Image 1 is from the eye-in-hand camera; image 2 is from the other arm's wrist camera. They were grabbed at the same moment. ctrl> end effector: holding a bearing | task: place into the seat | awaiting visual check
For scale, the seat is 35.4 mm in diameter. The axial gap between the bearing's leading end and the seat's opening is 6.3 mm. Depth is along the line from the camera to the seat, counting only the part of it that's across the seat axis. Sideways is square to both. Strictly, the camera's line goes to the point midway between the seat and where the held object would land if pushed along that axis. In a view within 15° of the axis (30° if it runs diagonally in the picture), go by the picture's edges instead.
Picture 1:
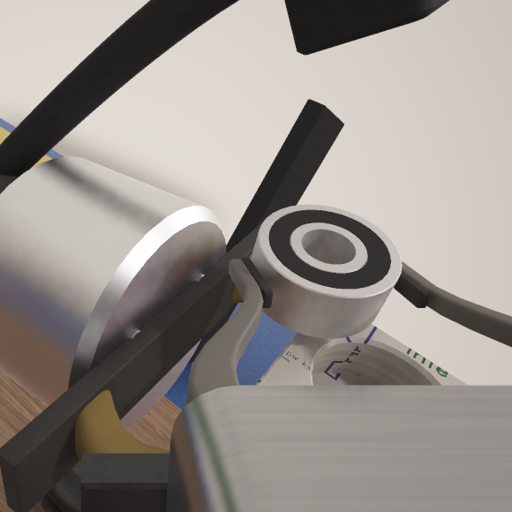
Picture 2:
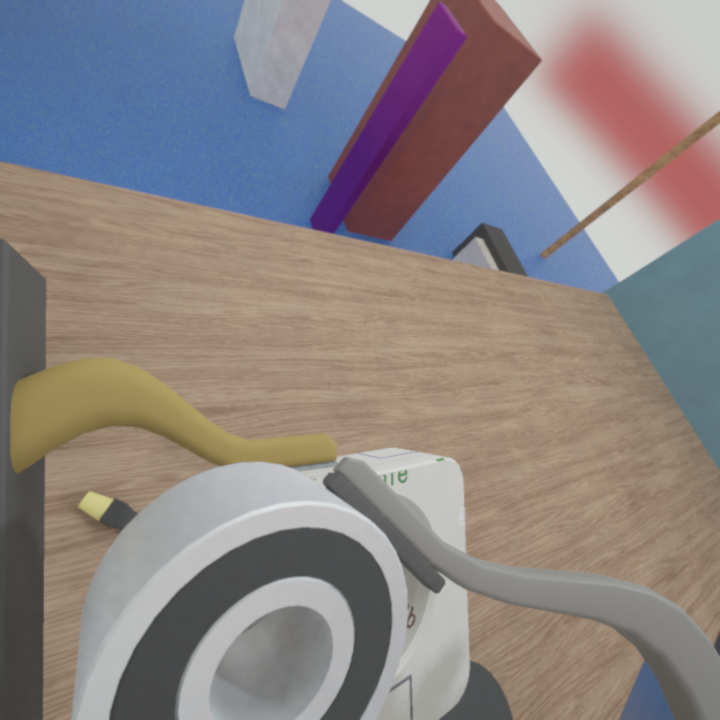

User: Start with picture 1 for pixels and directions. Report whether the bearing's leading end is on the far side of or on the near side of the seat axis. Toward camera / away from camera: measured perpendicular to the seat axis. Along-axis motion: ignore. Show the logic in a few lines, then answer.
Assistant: Picture 1: leading end at (310, 287), seat at (385, 398)
Picture 2: leading end at (235, 589), seat at (373, 593)
Let g be the gap along the axis, d the offset away from picture 1's camera, and s the offset to the right in picture 1
s ≈ -29.9 mm
In picture 1 it looks 9.7 mm out along the axis: 0.74 g + 0.67 d + 0.09 s = 9.7
In picture 2 it looks -16.5 mm out along the axis: 0.73 g - 0.41 d + 0.55 s = -16.5
Solving: g = 6.4 mm, d = 11.5 mm
So: far side
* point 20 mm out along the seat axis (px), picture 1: (434, 351)
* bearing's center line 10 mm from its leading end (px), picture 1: (321, 261)
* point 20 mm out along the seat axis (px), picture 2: (459, 646)
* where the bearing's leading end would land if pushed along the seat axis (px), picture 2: (219, 572)
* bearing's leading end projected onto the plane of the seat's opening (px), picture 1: (301, 302)
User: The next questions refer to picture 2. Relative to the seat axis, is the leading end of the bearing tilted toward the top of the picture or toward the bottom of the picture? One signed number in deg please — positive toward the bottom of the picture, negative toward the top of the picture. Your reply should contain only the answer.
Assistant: -9
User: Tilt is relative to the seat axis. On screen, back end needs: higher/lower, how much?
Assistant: Higher, 9°
